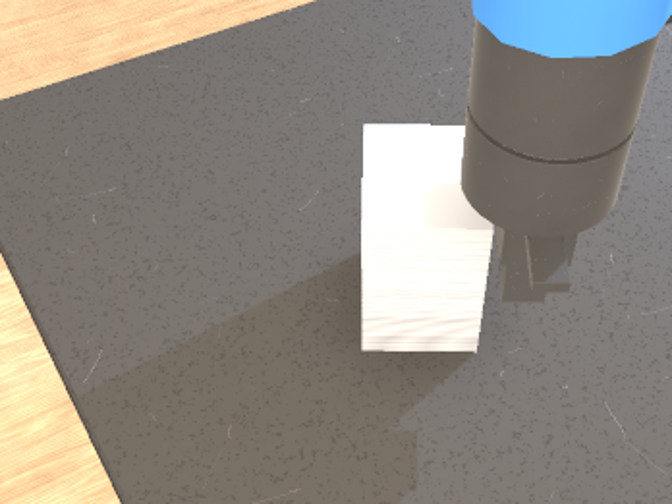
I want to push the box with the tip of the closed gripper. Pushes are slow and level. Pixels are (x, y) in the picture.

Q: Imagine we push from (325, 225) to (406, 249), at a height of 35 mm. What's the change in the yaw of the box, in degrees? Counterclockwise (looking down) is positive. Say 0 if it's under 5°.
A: 0
